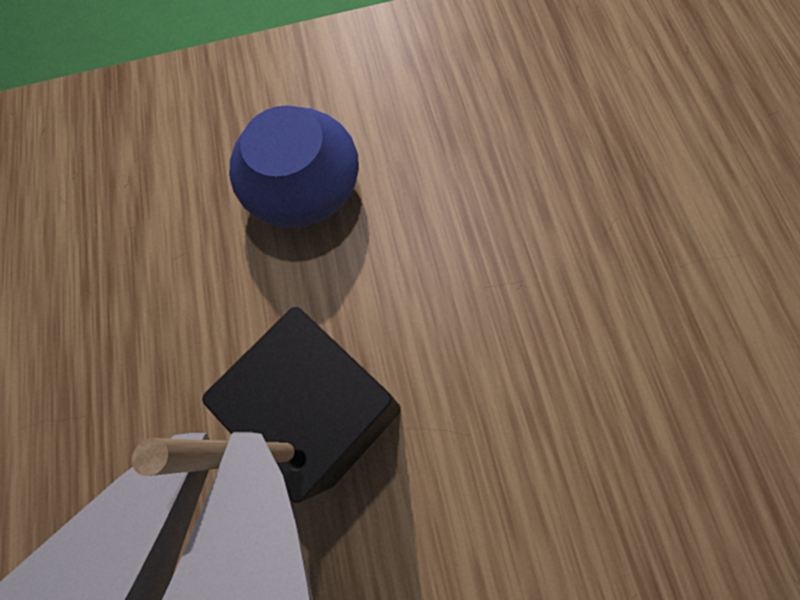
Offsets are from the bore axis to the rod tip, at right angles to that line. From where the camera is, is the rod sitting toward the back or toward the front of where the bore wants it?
front
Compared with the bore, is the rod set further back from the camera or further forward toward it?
Further forward
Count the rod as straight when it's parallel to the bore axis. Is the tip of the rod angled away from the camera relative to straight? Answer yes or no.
yes
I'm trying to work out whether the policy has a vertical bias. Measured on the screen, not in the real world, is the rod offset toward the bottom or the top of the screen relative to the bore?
Top
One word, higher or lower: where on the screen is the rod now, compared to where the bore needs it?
higher
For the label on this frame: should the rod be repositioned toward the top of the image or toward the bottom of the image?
Bottom
